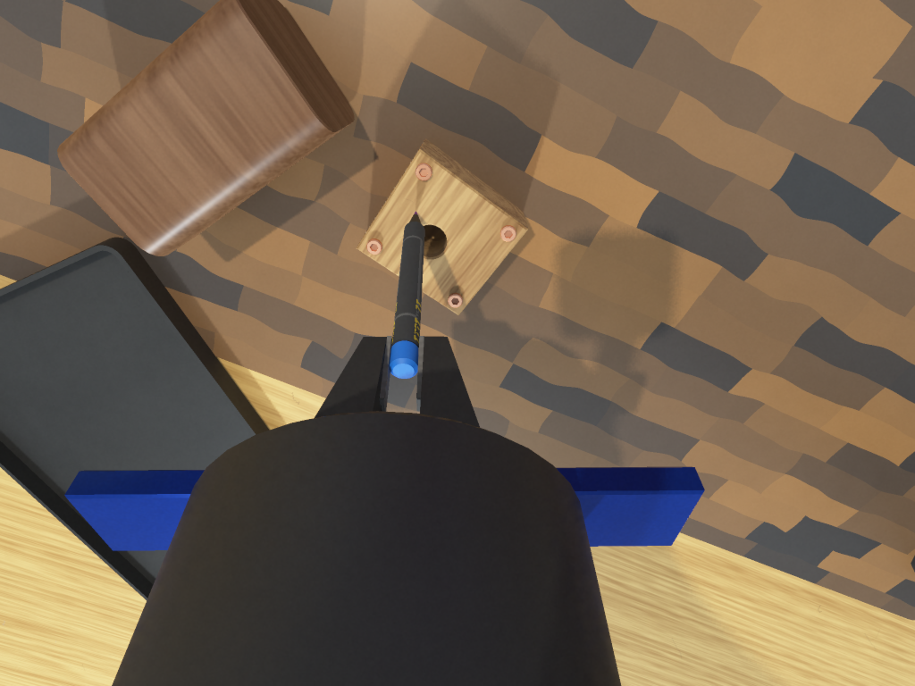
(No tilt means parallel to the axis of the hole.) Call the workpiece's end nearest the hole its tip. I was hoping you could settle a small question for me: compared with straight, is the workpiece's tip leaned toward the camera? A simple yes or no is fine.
Yes
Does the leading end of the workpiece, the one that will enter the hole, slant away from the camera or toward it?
toward
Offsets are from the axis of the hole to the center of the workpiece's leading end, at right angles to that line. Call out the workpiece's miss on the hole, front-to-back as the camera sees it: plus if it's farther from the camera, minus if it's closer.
-9.4 mm
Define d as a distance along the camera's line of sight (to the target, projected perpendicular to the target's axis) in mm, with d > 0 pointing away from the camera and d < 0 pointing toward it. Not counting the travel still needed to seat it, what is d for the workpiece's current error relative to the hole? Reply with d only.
-9.4
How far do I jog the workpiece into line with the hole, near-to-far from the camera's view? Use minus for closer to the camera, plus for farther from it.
+9.4 mm
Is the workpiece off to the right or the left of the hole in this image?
The left
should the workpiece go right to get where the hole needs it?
yes
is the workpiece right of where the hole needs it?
no
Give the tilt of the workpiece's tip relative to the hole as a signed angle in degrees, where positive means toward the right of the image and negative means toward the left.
-6.6°
